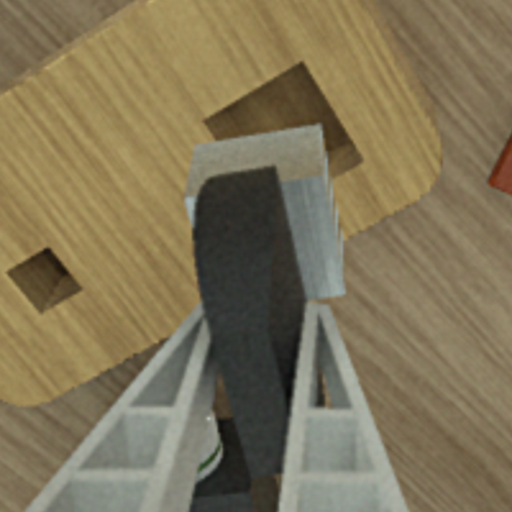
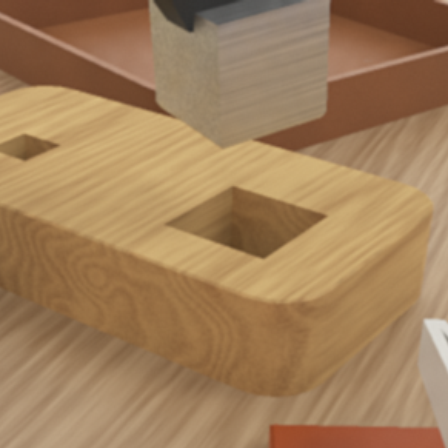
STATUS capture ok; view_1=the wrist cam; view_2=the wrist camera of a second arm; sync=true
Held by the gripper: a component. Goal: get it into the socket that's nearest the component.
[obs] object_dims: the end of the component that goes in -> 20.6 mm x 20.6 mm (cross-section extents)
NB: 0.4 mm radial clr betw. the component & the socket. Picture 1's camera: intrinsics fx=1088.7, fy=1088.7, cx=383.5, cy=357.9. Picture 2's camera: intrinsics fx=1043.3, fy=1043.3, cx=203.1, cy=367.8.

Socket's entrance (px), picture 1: [284, 141]
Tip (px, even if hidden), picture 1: [270, 189]
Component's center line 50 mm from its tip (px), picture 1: [261, 358]
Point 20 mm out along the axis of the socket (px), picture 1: [275, 179]
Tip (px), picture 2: [240, 112]
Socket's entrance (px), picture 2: [247, 220]
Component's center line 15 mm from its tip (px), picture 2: [238, 24]
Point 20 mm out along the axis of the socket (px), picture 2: [251, 112]
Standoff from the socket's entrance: 20.0 mm
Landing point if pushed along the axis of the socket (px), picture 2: [236, 219]
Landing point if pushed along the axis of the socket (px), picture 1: [279, 150]
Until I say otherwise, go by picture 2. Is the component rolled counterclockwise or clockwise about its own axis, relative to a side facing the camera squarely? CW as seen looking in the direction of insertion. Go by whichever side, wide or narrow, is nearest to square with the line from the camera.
Counterclockwise
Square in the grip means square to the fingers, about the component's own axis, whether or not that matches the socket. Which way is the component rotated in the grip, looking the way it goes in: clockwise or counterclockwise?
counterclockwise
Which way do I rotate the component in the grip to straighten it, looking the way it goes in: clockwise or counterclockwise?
clockwise
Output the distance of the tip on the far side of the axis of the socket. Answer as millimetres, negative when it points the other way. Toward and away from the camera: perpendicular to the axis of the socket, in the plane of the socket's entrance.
0.1
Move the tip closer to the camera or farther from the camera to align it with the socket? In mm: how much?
Closer, 0.1 mm
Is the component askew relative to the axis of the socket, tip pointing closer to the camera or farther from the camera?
Farther
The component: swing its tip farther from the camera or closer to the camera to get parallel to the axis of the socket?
Closer
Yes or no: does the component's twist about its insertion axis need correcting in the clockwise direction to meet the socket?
No
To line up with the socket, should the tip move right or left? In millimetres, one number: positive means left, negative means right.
-1.9
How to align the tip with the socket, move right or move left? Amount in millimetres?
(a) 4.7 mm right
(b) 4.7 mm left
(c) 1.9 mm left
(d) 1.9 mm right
d
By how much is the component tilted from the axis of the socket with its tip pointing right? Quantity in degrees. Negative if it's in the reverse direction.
3
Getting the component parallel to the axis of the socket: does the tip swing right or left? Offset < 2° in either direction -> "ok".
Left
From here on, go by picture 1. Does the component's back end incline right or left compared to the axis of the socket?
Right
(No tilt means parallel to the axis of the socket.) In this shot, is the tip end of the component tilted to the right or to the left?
It's tilted to the left.
